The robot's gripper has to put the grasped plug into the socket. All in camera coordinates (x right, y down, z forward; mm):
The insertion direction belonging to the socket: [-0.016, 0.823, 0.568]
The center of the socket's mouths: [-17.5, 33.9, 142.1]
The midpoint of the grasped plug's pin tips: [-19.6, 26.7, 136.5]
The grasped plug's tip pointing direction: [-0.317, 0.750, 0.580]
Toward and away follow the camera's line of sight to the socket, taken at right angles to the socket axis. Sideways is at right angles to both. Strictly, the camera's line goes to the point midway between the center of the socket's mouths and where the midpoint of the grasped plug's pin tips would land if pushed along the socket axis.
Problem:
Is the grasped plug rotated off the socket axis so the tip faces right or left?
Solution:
Left
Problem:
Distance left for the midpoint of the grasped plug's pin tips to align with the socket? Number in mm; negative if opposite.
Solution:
-2.3
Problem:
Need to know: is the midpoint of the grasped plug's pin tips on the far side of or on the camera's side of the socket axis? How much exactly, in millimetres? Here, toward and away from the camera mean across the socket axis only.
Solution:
Camera's side, 0.2 mm
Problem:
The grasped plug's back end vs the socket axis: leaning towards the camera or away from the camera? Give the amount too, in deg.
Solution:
Towards, 6 deg
